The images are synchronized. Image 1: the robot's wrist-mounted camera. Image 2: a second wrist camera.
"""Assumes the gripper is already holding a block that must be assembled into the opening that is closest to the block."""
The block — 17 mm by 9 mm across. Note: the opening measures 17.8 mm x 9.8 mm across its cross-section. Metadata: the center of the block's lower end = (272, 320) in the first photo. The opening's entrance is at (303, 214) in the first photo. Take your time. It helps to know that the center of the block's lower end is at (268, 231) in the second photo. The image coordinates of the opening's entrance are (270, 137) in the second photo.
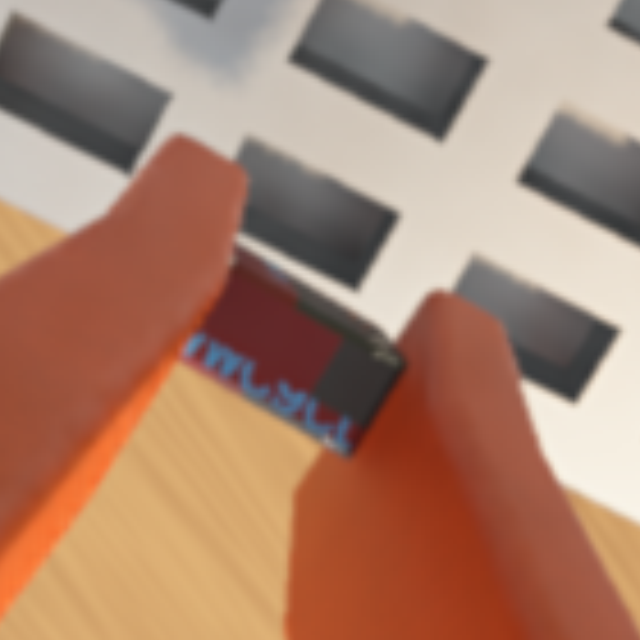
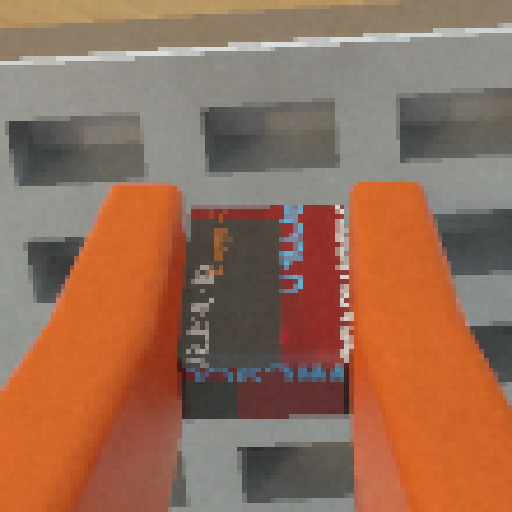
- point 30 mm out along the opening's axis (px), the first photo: (293, 308)
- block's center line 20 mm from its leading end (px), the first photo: (286, 354)
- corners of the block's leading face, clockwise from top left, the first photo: (219, 241), (366, 328), (324, 398), (176, 312)
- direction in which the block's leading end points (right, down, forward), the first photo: [-0.10, -0.13, 0.99]
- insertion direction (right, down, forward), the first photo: [0.00, -0.32, 0.95]
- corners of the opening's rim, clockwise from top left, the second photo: (200, 108), (334, 99), (339, 166), (208, 174)
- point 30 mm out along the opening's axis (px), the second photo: (261, 256)
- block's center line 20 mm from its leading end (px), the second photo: (266, 369)
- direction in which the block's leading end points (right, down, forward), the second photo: [-0.02, -0.51, 0.86]
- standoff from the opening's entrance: 28.6 mm
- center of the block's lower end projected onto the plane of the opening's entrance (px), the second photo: (276, 121)
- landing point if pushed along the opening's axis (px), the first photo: (284, 229)
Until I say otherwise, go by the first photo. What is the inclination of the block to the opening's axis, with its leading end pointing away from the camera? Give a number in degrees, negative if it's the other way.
12
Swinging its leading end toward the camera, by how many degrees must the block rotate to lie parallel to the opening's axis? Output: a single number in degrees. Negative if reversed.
12
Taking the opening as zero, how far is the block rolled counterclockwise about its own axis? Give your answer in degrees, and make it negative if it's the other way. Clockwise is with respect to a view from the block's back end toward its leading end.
-3
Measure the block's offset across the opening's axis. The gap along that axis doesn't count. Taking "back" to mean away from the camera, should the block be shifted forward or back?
forward
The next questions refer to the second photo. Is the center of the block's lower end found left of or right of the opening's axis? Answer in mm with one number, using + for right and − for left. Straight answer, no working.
0.6
